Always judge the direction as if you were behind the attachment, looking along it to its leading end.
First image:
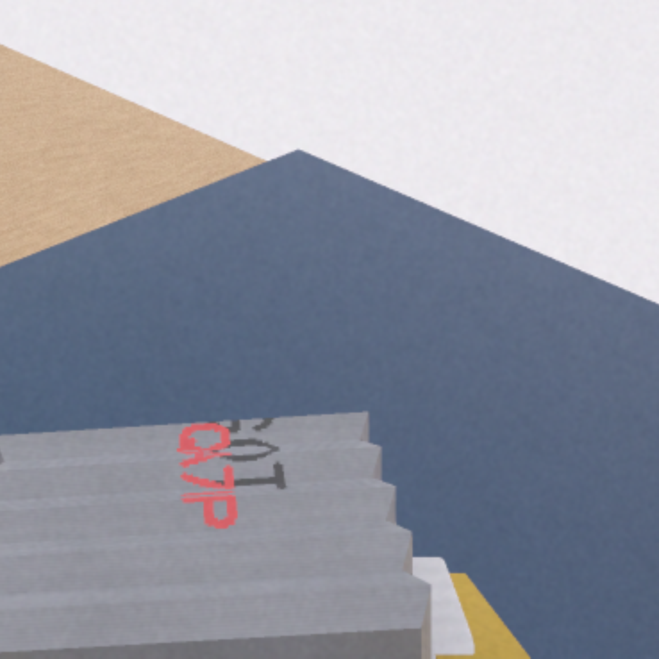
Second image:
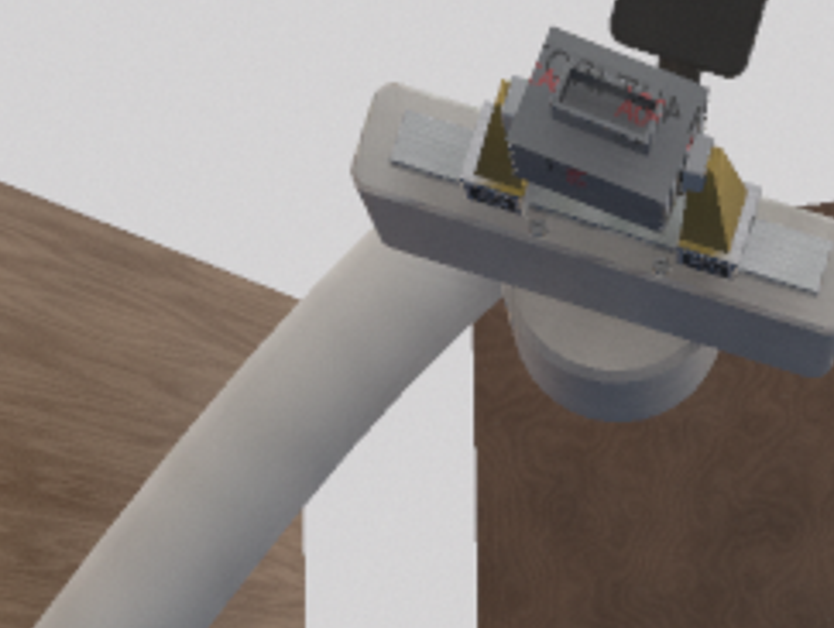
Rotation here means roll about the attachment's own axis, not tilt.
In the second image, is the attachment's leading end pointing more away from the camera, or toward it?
toward
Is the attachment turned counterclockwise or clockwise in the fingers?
counterclockwise
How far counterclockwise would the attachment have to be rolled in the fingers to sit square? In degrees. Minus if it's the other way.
-4.2
